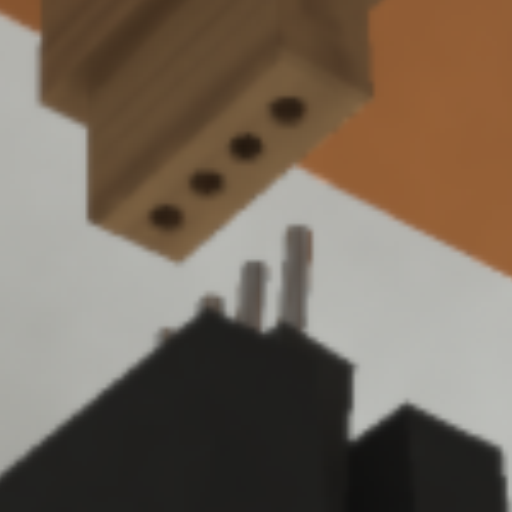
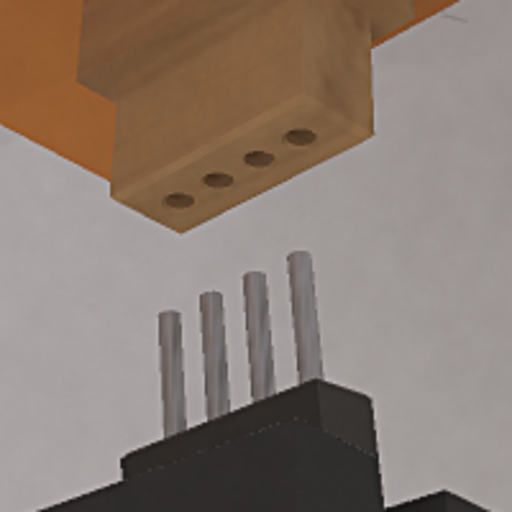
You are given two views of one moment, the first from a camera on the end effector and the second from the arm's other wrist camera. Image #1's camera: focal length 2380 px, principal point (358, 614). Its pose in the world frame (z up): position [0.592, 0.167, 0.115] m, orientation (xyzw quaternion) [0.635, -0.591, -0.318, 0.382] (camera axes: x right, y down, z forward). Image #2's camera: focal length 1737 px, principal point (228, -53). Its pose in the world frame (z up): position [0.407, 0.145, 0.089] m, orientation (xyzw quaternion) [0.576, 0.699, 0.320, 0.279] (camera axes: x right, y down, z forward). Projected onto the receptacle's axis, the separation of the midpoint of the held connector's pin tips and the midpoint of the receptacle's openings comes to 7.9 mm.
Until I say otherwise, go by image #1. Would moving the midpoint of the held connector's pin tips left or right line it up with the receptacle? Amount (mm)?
0 mm
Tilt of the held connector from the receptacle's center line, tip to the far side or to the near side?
far side
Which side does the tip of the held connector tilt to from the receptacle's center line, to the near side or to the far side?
far side
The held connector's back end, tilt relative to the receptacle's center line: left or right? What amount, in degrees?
left, 6 degrees
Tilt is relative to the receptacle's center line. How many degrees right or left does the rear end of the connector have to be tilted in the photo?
6° right.
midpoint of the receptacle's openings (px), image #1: (225, 167)
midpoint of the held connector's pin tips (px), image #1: (233, 286)
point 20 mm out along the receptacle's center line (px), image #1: (233, 484)
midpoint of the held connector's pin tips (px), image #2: (232, 286)
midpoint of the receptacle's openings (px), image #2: (238, 172)
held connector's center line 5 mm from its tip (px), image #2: (238, 368)
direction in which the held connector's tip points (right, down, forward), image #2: [-0.07, -0.82, 0.57]
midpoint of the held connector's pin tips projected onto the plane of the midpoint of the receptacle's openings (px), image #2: (234, 171)
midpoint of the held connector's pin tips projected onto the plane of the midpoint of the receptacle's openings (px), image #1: (230, 168)
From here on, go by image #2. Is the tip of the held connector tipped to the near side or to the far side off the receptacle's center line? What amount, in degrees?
near side, 5 degrees
